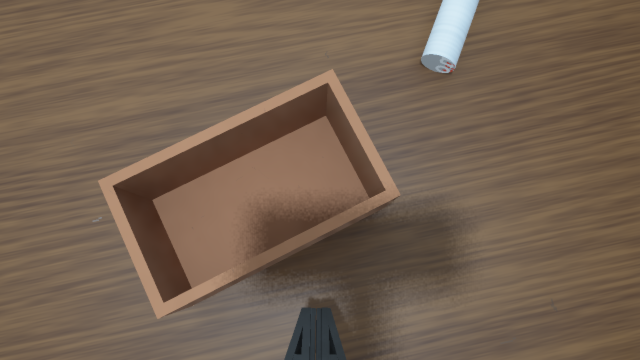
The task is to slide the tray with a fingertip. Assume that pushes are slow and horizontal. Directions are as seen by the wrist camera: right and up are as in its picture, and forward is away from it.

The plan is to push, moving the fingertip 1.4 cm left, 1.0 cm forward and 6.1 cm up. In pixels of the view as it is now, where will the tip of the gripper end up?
(280, 154)

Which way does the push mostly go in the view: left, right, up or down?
up

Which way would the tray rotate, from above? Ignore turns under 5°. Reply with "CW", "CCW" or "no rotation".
CCW
